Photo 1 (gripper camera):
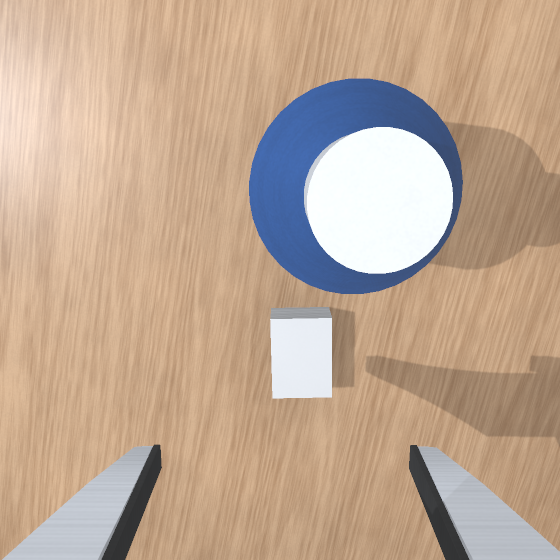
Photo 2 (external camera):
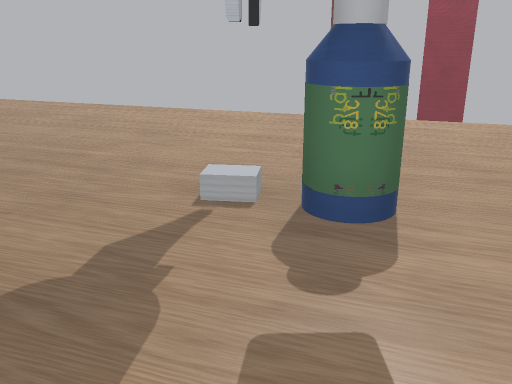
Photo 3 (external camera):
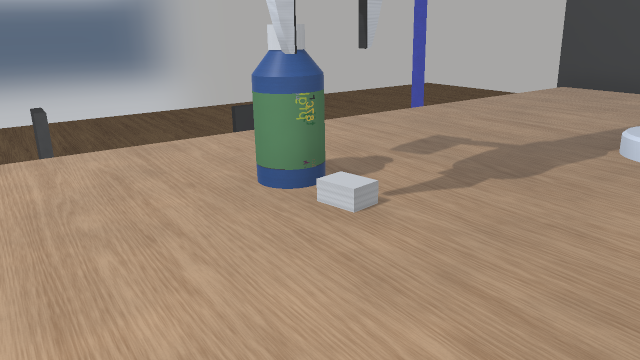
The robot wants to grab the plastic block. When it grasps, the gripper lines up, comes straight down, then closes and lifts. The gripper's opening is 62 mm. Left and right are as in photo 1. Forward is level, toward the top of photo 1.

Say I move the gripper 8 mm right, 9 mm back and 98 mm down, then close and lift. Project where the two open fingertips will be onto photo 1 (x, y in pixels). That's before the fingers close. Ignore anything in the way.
(232, 351) and (375, 351)

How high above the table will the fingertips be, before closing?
4 mm

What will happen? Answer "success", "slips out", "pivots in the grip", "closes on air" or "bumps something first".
success

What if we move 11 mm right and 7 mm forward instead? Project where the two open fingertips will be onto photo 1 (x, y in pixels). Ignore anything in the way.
(205, 428) and (457, 429)

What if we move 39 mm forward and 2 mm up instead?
(149, 307) and (419, 307)

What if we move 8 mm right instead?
(193, 455) and (441, 456)

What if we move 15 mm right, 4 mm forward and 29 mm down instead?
(230, 391) and (436, 391)

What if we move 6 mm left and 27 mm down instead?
(161, 407) and (368, 407)
